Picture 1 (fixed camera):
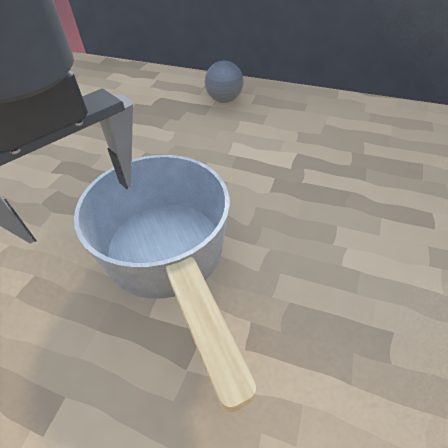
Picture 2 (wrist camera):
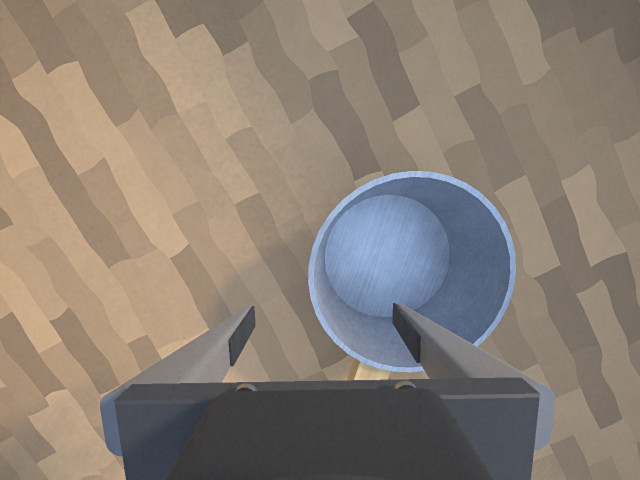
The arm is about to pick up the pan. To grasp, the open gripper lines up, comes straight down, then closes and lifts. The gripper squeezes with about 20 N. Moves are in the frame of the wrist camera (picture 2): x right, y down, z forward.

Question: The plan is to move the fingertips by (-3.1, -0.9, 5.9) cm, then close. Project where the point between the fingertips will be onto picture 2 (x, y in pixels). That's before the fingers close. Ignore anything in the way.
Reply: (279, 277)

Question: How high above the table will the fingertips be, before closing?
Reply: 4.0 cm

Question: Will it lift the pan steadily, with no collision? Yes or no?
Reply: Yes
